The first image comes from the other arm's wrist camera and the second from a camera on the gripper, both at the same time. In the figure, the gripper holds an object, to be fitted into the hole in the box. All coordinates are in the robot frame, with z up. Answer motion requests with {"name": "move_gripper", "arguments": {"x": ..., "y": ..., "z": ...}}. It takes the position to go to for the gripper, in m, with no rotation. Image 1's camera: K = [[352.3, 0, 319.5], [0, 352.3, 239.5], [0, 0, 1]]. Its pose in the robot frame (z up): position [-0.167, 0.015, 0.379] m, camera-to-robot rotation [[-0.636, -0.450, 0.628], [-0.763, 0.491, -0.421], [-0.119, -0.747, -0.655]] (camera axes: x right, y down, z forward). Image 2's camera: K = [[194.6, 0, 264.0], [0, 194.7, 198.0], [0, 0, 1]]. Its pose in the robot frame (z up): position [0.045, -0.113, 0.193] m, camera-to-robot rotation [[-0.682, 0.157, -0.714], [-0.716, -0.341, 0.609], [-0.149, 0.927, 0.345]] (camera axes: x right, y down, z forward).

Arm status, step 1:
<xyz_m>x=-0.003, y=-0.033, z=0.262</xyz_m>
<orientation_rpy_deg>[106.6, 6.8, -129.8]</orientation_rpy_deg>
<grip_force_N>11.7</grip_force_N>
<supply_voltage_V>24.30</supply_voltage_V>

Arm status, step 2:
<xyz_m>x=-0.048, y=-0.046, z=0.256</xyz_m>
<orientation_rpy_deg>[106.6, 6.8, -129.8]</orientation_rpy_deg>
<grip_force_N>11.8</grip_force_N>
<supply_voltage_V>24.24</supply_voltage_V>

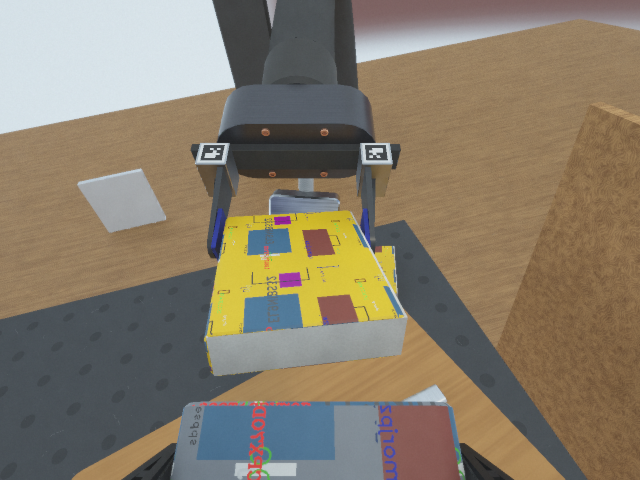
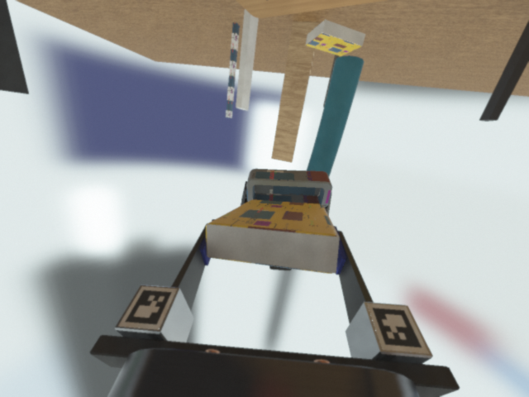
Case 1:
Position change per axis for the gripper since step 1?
x=-0.045, y=-0.013, z=-0.006
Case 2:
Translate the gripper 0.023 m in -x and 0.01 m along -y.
{"name": "move_gripper", "arguments": {"x": -0.071, "y": -0.056, "z": 0.256}}
